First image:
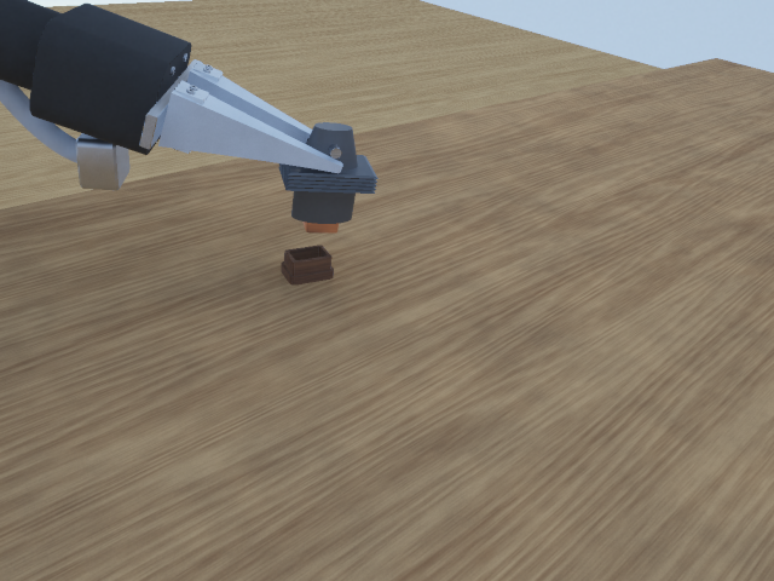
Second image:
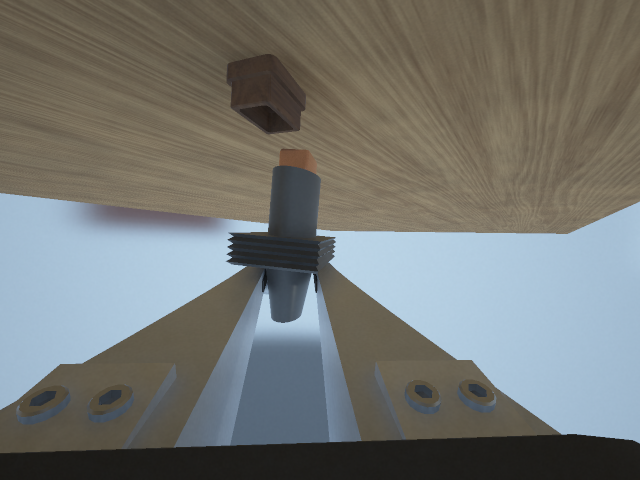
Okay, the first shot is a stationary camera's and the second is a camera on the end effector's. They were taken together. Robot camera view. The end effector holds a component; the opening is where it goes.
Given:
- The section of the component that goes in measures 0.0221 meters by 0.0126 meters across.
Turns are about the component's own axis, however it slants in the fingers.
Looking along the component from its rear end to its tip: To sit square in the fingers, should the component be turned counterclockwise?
no
